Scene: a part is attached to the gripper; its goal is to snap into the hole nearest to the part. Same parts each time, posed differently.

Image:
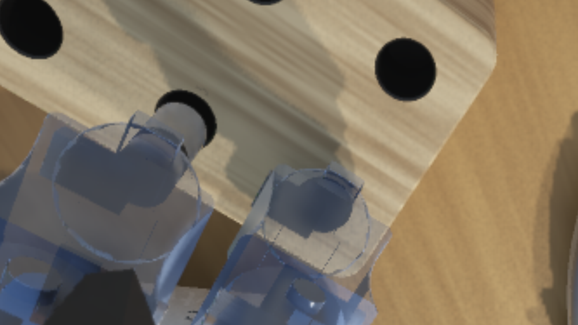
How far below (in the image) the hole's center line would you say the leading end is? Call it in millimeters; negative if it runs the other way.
-2
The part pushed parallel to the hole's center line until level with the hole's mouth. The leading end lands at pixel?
(198, 105)
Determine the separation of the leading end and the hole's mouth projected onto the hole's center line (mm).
11 mm

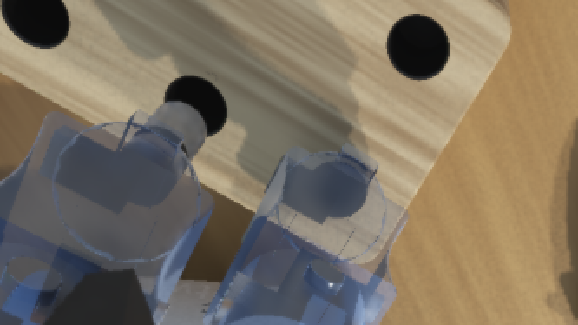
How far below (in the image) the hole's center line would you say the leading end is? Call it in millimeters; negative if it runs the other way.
0
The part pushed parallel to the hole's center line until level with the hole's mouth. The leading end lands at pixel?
(196, 107)
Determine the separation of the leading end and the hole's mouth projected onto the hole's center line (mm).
10 mm

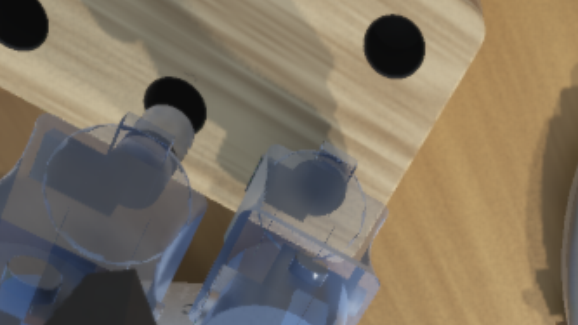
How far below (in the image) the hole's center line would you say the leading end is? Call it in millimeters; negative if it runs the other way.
0
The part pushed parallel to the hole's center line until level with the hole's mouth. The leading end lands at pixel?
(185, 107)
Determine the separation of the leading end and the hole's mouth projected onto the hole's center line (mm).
12 mm

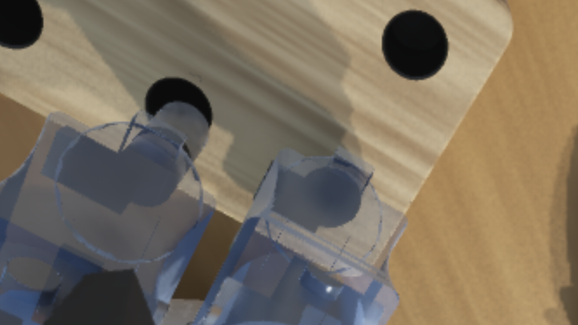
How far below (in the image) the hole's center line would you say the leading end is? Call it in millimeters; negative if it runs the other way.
+2
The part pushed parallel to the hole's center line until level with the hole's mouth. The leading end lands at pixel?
(184, 126)
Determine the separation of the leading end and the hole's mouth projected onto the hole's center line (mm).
0 mm

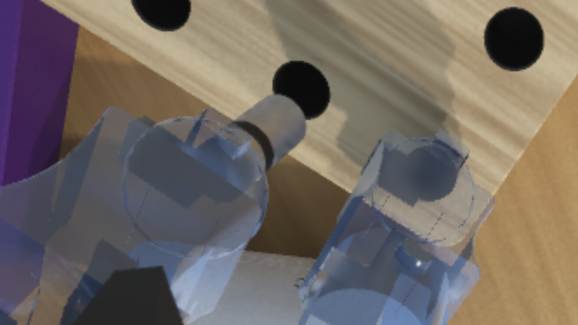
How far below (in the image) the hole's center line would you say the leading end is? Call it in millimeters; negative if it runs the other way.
-2
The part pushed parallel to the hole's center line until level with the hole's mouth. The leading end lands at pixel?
(315, 79)
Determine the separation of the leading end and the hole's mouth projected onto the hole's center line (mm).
21 mm

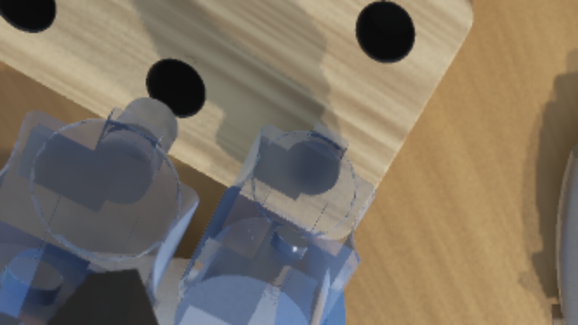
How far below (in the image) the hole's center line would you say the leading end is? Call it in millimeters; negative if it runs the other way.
-1
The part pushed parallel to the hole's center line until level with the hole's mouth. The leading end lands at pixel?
(186, 83)
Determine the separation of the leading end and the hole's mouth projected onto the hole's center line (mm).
20 mm

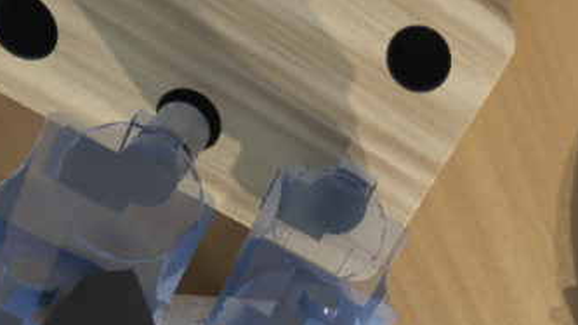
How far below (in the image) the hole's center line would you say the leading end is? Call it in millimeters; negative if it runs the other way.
0
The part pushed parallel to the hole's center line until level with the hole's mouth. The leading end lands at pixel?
(188, 120)
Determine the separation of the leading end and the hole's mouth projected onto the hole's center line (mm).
3 mm

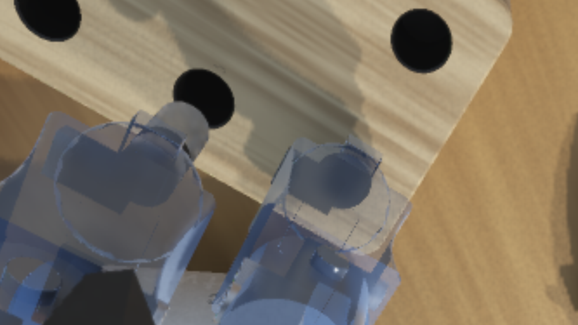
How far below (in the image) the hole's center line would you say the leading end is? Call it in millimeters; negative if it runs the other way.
0
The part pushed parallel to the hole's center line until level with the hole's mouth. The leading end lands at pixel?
(204, 100)
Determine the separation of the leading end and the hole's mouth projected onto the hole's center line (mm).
13 mm
